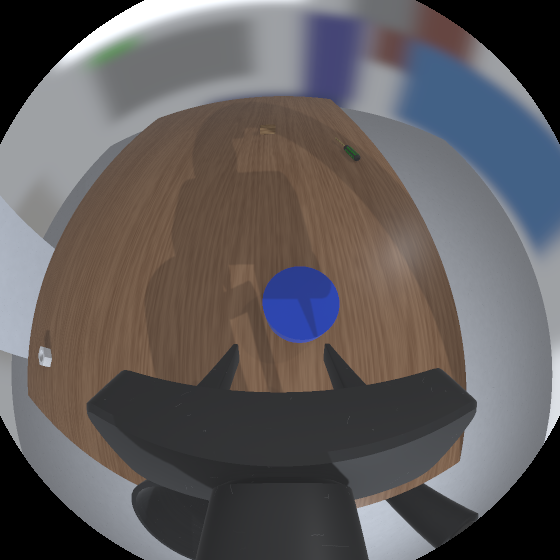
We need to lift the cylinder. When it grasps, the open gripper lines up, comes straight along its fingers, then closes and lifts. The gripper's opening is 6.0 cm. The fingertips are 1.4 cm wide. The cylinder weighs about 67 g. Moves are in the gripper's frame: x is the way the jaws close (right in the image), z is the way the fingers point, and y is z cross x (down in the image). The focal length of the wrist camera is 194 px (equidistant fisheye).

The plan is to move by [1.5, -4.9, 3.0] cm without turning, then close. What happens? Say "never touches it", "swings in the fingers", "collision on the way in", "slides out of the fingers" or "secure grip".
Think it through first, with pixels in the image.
Open fingertips: [261, 276] and [337, 276]
Their height above the table: 3.9 cm
Way in: clear.
Between the pads: nothing. They close 1.5 cm short of it.
Answer: never touches it

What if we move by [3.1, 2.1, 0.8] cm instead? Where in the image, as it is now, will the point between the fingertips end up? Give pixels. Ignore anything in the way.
[320, 368]

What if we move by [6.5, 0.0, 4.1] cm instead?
[350, 326]

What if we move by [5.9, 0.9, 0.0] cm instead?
[359, 358]

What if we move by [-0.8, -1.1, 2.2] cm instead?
[271, 326]

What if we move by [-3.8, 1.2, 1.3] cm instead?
[233, 356]

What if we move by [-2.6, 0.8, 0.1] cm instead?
[245, 360]

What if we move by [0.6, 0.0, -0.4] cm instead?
[290, 355]

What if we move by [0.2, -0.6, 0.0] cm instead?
[284, 345]
